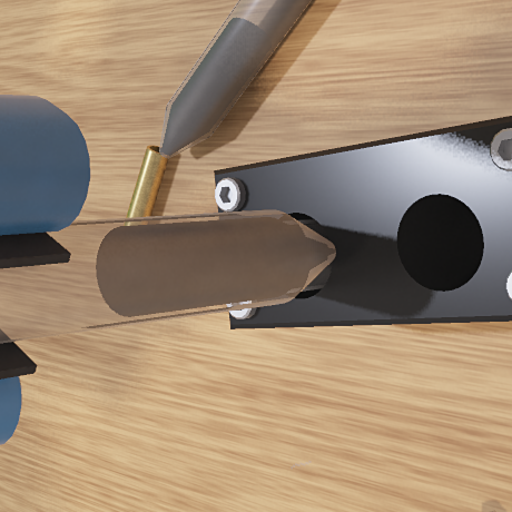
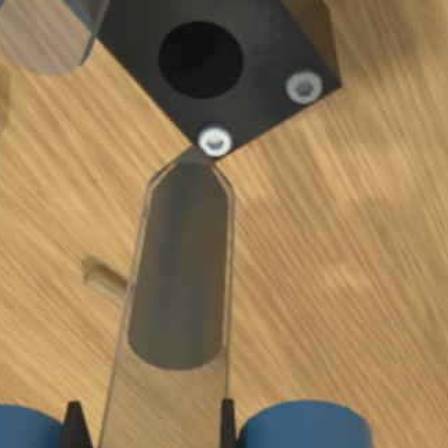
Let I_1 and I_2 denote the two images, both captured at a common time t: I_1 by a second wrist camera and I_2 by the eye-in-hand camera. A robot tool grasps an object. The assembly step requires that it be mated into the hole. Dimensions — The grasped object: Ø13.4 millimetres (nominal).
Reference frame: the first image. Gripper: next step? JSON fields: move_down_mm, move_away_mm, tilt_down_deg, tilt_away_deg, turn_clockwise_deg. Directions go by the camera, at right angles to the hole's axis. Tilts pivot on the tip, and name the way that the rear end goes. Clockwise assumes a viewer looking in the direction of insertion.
{"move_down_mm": 0.4, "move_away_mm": 0.8, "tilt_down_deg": 0, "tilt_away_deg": 0, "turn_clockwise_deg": 0}
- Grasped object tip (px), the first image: (326, 251)
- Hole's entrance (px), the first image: (438, 242)
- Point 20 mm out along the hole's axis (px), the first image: (366, 250)
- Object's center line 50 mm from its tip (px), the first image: (60, 278)
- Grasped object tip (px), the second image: (195, 154)
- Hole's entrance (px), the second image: (200, 61)
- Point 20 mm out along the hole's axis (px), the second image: (194, 116)
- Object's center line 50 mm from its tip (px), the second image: (167, 409)
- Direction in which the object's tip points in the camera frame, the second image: [0.01, -0.65, 0.76]
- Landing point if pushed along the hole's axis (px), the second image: (205, 63)
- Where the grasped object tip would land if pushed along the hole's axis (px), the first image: (442, 239)
